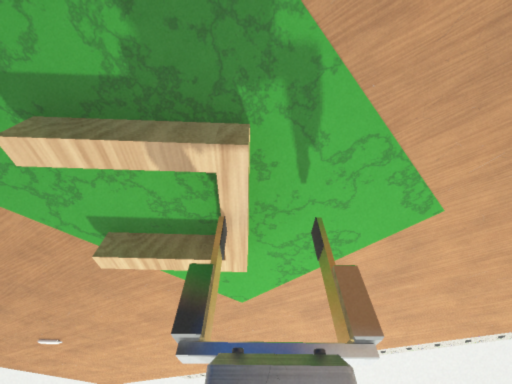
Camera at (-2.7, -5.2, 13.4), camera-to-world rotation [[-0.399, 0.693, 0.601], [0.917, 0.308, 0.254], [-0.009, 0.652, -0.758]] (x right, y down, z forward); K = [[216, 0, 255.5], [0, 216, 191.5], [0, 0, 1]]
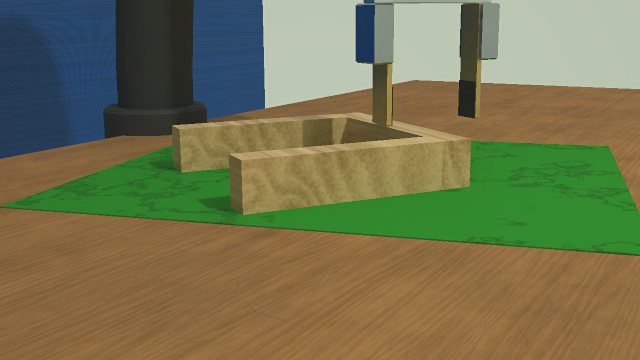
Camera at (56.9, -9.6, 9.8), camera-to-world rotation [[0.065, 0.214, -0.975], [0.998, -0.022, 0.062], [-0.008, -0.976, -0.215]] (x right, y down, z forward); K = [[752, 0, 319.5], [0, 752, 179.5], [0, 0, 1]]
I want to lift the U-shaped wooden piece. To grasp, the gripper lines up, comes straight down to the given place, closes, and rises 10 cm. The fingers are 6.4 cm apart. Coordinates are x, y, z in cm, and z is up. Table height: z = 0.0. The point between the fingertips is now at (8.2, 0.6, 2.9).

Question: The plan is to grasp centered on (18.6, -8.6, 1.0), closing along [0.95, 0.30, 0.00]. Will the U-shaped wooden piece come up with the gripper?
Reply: Yes.
